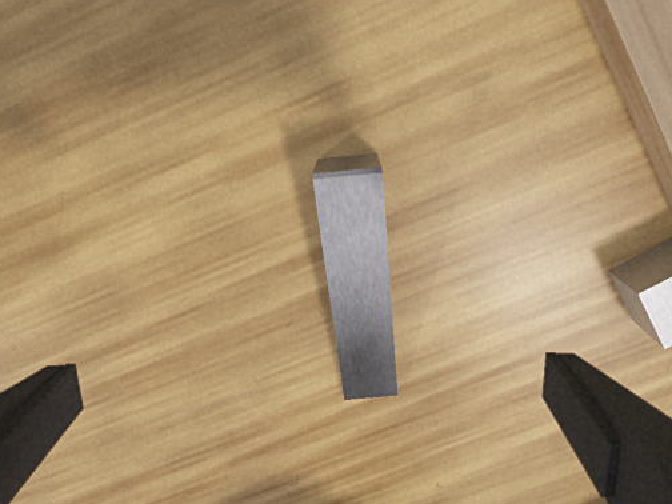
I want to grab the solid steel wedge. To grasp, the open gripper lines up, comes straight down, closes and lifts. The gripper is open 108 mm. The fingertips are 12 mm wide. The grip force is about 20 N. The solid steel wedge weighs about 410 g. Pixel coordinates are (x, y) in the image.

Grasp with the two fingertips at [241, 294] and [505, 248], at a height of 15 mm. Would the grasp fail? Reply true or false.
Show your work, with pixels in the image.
Way in: clear.
The fingers overlap it by 9 mm from their tips.
Width at the pads: 24 mm
Once gripped, the pads press on it head-on.
Weight: about 410 g
Center of mass: [356, 257], 6 mm horizontally from the middle of where it's gripped
The pads can hold that.
Answer: false
